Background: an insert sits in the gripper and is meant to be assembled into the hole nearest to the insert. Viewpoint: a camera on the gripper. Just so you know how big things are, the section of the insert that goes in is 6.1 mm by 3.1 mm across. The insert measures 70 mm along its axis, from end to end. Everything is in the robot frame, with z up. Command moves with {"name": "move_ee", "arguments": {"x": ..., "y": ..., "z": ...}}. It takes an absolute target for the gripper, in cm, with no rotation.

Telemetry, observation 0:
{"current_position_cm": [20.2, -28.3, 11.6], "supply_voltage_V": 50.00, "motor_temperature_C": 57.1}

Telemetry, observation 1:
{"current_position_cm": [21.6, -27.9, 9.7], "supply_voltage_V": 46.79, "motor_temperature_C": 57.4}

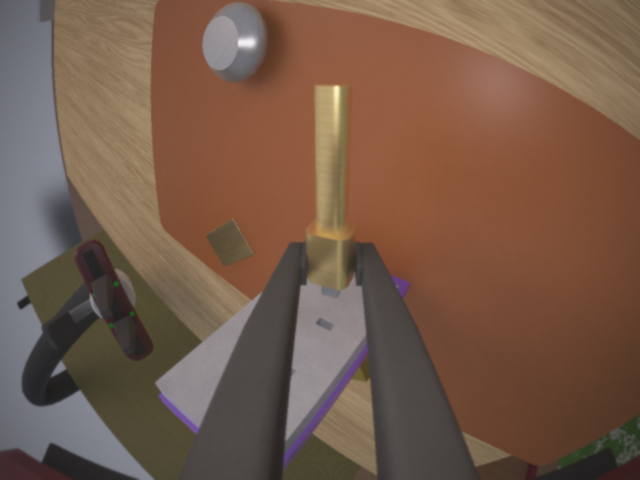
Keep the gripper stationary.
{"name": "move_ee", "arguments": {"x": 21.6, "y": -27.9, "z": 9.7}}
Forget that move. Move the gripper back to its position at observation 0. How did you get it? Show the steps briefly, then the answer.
Now at [21.6, -27.9, 9.7]
Move by [-1.4, -0.4, 1.9]
x: 21.6 - 1.4 = 20.2
y: -27.9 - 0.4 = -28.3
z: 9.7 + 1.9 = 11.6
=> {"name": "move_ee", "arguments": {"x": 20.2, "y": -28.3, "z": 11.6}}
